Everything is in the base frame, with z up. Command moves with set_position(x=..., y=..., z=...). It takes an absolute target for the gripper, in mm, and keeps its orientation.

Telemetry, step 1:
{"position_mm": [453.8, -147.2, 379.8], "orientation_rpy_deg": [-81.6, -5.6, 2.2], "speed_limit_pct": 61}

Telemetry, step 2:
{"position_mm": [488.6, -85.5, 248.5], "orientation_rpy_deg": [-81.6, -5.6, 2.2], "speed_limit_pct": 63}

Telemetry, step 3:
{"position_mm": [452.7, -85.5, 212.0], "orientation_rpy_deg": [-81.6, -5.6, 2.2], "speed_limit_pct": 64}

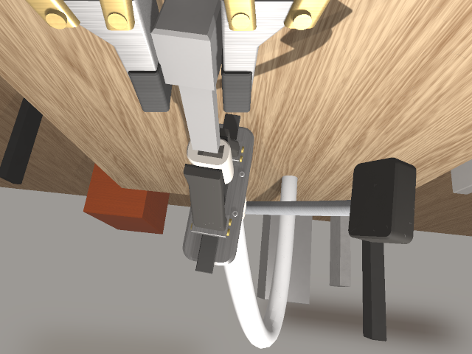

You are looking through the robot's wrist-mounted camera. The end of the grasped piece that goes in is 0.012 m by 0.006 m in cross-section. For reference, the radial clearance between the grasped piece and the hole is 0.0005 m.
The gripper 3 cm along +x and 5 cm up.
set_position(x=482.7, y=-85.5, z=262.0)
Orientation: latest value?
[-81.6, -5.6, 2.2]
